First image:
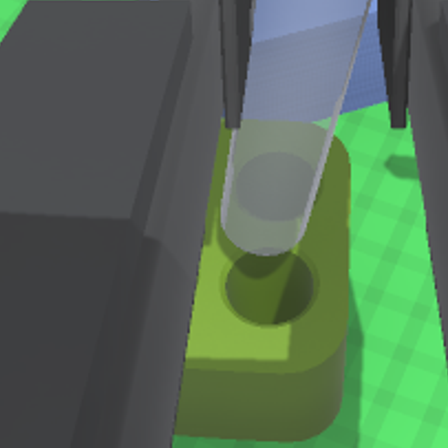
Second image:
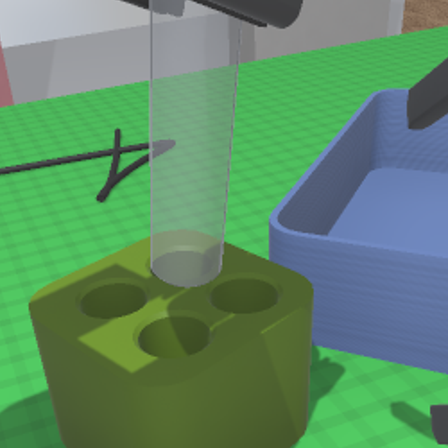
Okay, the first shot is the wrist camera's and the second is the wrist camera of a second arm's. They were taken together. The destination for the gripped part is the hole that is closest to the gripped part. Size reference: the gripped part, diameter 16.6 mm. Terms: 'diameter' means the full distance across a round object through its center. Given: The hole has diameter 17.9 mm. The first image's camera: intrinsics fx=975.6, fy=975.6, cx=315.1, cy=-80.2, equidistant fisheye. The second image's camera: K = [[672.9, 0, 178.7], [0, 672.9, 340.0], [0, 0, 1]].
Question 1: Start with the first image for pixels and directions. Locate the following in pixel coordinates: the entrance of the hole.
(269, 282)
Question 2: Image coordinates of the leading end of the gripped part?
(263, 220)
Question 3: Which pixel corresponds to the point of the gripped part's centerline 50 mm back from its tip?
(298, 58)
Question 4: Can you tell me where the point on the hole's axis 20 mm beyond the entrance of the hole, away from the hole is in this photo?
(265, 235)
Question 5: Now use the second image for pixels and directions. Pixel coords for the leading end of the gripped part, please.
(185, 267)
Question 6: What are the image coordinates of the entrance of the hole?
(174, 332)
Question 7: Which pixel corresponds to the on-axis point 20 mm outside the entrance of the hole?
(167, 260)
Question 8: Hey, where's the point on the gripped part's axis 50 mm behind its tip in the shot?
(194, 47)
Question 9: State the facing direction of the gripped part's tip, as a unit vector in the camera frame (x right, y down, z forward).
[-0.03, 0.74, 0.67]
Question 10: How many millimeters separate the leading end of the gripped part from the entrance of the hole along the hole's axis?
14.9 mm
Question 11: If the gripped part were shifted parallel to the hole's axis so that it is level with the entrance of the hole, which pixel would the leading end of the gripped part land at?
(190, 320)
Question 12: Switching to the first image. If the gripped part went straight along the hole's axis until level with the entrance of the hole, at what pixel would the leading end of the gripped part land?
(266, 256)
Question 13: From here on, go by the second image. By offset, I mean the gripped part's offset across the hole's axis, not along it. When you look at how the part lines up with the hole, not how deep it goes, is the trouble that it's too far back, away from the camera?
Yes
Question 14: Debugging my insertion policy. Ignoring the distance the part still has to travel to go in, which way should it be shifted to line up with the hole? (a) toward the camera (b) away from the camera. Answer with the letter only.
a
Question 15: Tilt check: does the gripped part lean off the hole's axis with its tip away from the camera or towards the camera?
Away
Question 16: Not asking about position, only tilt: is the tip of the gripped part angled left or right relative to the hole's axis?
Left
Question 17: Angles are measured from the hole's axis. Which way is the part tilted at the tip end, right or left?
Left
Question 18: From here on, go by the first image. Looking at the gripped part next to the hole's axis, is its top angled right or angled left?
Right
